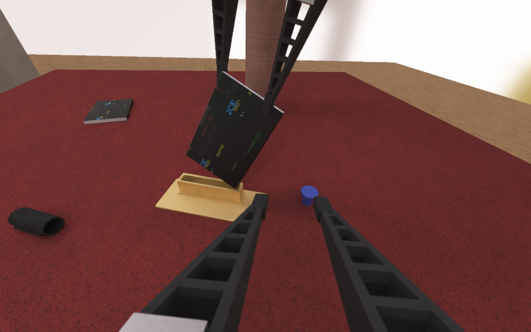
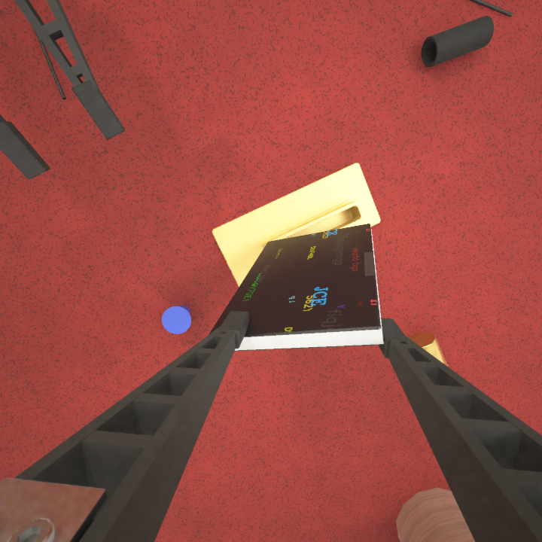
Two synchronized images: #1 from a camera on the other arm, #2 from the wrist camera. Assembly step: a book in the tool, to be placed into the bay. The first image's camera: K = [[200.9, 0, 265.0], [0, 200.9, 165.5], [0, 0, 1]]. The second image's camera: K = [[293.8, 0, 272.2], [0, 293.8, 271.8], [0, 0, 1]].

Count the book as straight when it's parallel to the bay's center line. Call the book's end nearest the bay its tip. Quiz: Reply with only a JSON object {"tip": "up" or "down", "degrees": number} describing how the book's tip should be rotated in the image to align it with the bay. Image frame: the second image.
{"tip": "down", "degrees": 21}
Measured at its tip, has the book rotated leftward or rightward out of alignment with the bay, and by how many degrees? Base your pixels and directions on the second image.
Rightward, 18°
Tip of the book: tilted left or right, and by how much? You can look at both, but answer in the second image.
Right by 18°
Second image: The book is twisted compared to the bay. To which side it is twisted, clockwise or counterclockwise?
Clockwise
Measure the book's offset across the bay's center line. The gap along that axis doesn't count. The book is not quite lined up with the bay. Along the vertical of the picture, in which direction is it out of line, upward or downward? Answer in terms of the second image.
Downward
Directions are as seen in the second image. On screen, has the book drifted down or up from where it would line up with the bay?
Down
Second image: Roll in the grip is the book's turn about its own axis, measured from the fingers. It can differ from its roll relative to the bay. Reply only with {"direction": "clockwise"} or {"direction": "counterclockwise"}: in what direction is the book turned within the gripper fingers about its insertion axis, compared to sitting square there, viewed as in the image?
{"direction": "counterclockwise"}
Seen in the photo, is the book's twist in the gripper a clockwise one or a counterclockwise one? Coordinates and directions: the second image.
It's a counterclockwise twist.
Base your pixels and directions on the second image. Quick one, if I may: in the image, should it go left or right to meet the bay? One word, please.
right
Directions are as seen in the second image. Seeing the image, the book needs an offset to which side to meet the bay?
The right
